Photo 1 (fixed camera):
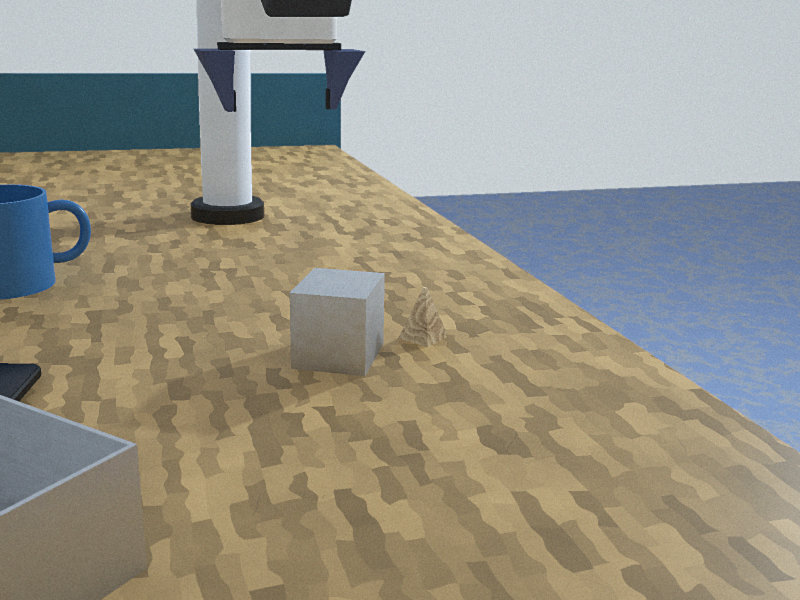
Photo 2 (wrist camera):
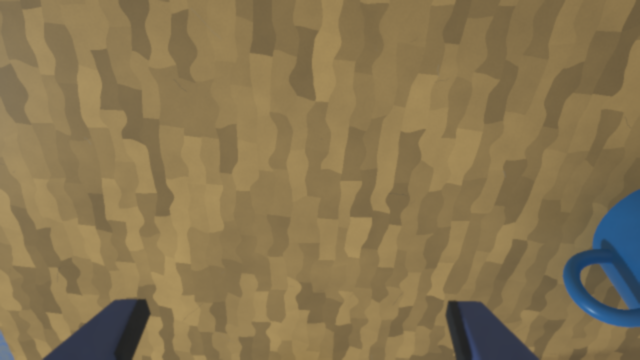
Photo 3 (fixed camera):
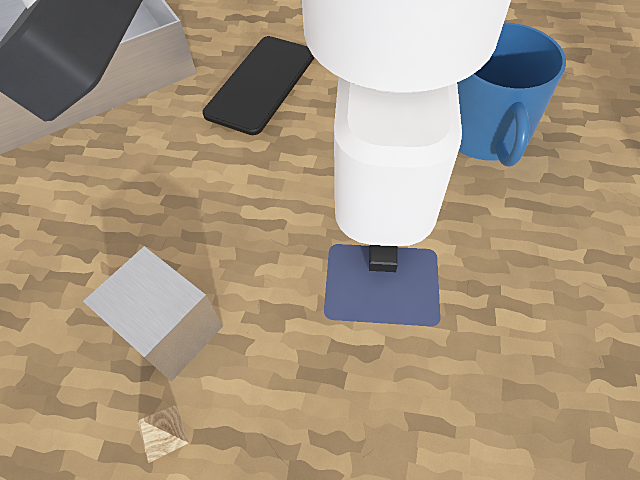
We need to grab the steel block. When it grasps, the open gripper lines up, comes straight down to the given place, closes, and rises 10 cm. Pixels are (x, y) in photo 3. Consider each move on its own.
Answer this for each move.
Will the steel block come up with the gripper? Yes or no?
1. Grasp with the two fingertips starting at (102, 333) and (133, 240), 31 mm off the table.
No
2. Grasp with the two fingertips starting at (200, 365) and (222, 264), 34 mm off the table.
No
